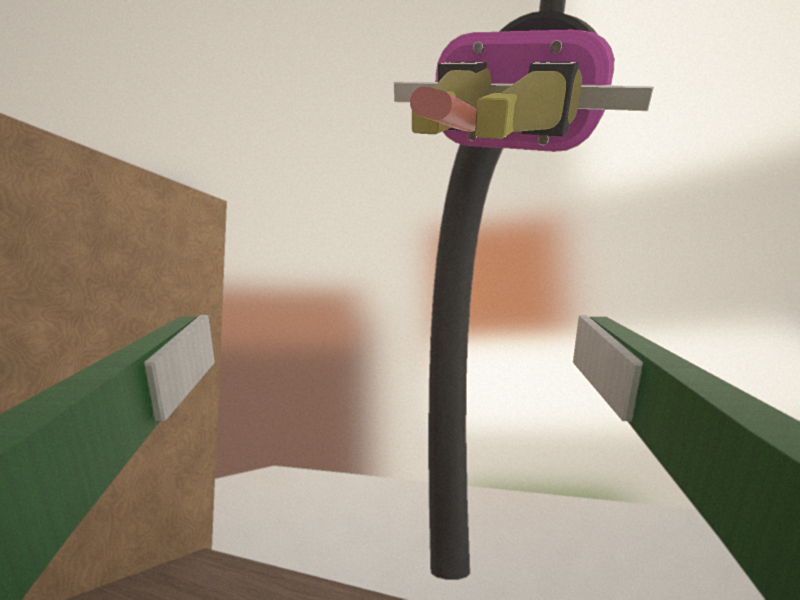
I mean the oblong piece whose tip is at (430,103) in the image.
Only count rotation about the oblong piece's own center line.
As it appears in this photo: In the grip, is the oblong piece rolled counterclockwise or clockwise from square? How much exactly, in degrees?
clockwise, 10 degrees
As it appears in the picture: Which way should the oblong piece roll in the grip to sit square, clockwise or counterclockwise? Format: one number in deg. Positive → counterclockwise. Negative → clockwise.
10
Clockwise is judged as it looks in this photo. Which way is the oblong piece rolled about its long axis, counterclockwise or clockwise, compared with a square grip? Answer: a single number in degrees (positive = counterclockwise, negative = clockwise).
-10
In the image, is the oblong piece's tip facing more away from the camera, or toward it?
toward
